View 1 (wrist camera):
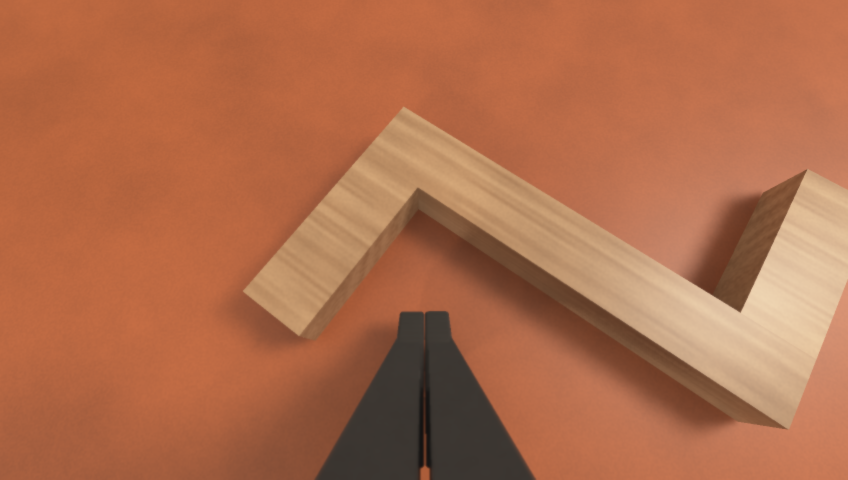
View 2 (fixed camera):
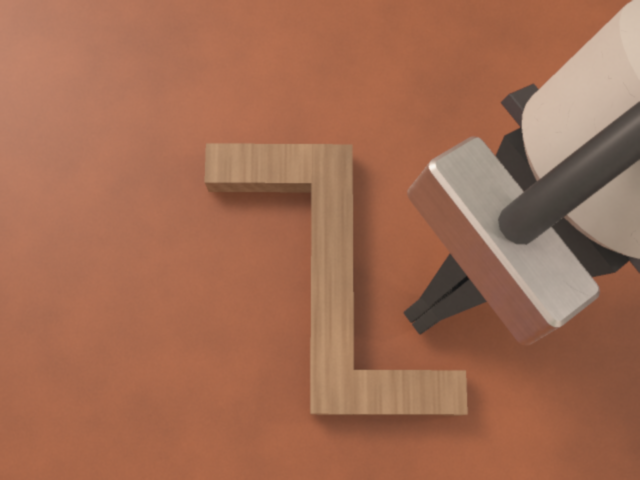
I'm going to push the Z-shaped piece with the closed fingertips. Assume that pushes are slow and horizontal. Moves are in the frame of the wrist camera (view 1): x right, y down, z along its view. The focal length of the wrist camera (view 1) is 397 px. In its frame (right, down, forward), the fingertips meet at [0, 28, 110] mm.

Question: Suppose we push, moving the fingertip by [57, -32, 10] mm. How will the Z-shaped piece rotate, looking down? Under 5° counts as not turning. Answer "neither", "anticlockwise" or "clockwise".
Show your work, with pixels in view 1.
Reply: The push goes from [424, 342] to [614, 229].
In view 1, it goes mostly right.
The center of mass is at [561, 255].
The push's line passes through the center of mass.
Pushing right, through the center of mass, slides it with almost no turn.
Answer: neither
